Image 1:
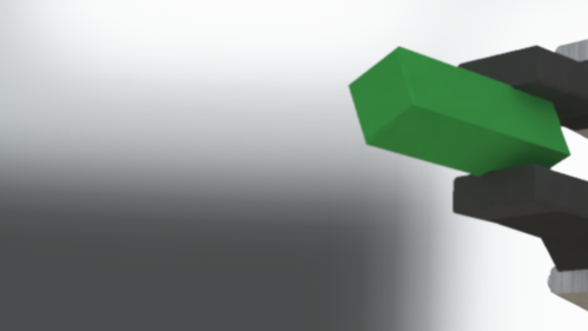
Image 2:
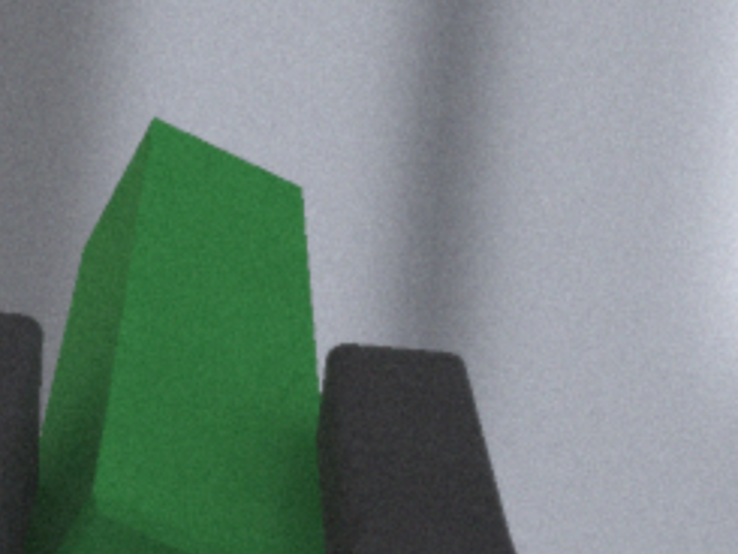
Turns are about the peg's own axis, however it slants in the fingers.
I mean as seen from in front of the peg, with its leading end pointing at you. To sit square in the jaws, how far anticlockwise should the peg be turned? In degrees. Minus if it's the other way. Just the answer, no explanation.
-23
